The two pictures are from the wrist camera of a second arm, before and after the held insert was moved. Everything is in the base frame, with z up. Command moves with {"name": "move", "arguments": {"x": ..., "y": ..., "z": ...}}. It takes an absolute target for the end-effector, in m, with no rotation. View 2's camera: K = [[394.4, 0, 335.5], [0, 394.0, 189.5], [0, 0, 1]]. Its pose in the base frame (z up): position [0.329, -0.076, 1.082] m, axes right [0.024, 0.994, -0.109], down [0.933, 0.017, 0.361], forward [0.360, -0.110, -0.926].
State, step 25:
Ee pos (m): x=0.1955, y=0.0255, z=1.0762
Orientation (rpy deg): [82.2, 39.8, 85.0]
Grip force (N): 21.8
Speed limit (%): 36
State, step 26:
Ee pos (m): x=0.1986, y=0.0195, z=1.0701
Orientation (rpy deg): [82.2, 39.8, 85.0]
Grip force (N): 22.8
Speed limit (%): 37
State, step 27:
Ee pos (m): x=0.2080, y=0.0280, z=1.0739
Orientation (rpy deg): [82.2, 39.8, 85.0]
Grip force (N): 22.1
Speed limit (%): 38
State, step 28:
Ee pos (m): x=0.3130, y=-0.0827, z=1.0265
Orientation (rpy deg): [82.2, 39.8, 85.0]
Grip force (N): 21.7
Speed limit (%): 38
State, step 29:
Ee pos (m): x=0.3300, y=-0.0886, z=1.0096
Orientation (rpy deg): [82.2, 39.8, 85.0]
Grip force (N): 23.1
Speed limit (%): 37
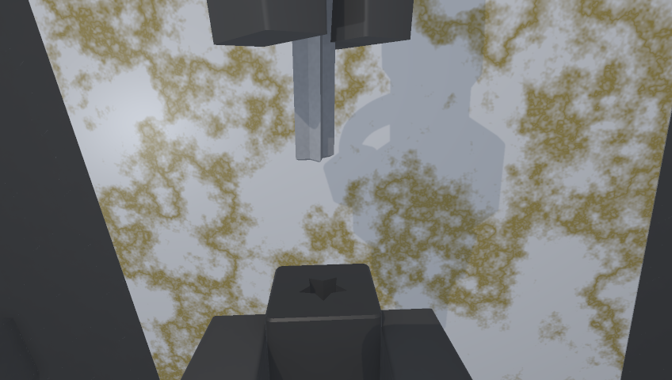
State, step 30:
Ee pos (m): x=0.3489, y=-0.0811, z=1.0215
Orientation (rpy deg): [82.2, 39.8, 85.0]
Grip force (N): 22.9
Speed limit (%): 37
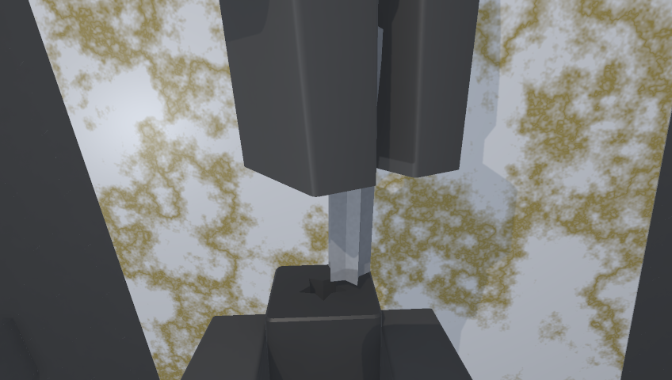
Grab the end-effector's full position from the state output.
x=0.3489, y=-0.0811, z=1.0215

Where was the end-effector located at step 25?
x=0.1955, y=0.0255, z=1.0762

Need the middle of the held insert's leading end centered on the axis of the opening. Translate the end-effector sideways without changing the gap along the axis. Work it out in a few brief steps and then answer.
Now at x=0.3489, y=-0.0811, z=1.0215
Move by x=-0.0002, y=-0.0043, z=0.0017
x: 0.3489 - 0.0002 = 0.3487
y: -0.0811 - 0.0043 = -0.0854
z: 1.0215 + 0.0017 = 1.0232
=> {"name": "move", "arguments": {"x": 0.3487, "y": -0.0854, "z": 1.0232}}
